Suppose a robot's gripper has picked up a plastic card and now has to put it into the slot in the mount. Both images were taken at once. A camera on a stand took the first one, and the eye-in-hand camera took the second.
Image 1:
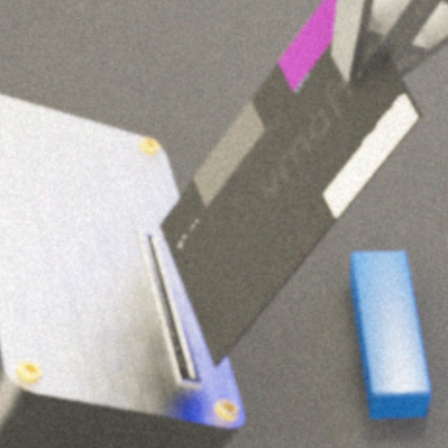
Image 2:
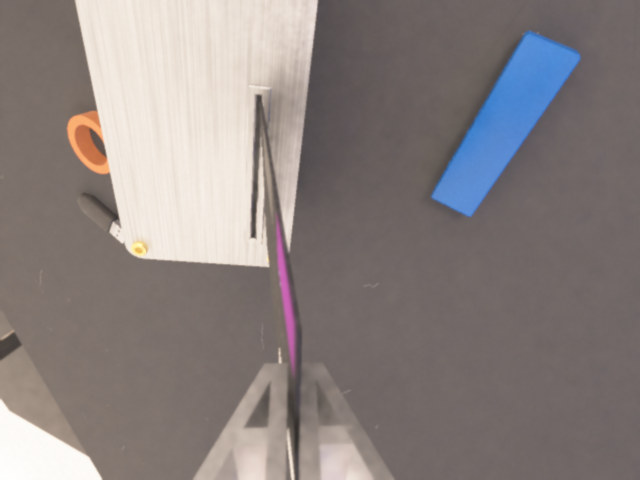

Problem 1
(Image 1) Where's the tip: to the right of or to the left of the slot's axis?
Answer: Right
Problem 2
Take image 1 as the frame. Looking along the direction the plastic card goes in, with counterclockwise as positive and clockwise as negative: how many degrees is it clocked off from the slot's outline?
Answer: 5.3°
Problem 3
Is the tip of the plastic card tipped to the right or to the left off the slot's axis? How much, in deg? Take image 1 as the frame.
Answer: 6.1 degrees left
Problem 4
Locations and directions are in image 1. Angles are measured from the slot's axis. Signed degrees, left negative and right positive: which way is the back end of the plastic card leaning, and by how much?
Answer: +6.1°
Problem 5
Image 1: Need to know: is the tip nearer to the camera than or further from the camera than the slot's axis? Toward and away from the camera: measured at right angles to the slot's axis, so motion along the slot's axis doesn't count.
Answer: Further
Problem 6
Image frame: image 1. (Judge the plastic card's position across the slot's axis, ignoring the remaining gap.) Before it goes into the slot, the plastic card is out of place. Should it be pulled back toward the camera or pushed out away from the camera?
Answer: Pulled back
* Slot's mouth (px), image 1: (169, 302)
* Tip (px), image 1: (186, 294)
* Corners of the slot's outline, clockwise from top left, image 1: (148, 235), (153, 237), (192, 374), (186, 372)
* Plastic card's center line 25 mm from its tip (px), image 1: (238, 226)
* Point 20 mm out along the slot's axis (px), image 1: (202, 245)
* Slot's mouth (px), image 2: (255, 176)
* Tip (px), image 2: (264, 181)
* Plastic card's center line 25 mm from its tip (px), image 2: (270, 225)
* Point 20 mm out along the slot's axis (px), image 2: (250, 207)
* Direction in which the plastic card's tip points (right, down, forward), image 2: [-0.17, -0.61, 0.77]
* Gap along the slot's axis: 3.7 mm
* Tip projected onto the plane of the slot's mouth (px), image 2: (265, 176)
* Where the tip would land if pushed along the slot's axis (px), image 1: (180, 304)
